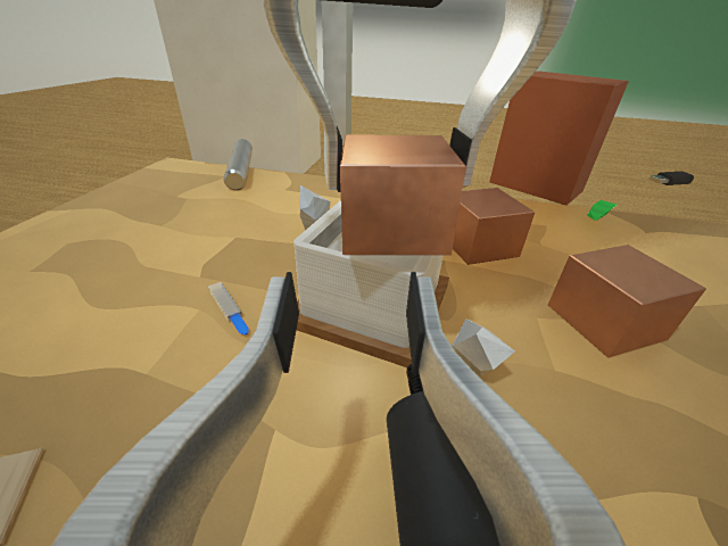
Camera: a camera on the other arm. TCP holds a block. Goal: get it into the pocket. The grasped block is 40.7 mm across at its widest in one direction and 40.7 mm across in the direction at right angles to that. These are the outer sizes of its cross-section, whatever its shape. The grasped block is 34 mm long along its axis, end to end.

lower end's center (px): (393, 231)
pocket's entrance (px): (377, 228)
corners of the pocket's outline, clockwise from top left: (307, 240), (352, 200), (438, 218), (412, 267)
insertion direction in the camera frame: [-0.04, 0.81, 0.58]
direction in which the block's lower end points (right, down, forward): [-0.01, 0.83, 0.56]
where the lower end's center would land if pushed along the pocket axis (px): (391, 248)
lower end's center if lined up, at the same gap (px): (378, 211)

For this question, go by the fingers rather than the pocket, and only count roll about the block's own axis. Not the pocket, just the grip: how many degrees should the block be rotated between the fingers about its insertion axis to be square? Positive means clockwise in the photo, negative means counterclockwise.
-9°

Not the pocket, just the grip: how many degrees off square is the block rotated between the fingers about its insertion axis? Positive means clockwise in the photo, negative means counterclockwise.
9°

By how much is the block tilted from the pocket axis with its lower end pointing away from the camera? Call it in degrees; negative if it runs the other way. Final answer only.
-1

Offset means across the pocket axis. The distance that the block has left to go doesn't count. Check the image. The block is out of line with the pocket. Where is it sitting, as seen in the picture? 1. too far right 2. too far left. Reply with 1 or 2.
1

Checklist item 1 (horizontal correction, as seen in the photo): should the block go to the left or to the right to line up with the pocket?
Left

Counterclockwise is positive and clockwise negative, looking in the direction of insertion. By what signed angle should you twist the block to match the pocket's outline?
-23°

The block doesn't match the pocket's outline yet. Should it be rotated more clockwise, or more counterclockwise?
It should be rotated more clockwise.

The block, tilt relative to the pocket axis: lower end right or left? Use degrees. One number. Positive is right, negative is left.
+2

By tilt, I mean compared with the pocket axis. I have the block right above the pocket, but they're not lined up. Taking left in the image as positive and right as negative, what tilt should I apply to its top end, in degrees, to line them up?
-2°

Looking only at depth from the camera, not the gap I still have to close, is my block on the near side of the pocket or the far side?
It's on the near side.

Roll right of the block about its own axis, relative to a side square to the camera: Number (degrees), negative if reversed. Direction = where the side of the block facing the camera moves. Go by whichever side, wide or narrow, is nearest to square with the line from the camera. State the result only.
+6
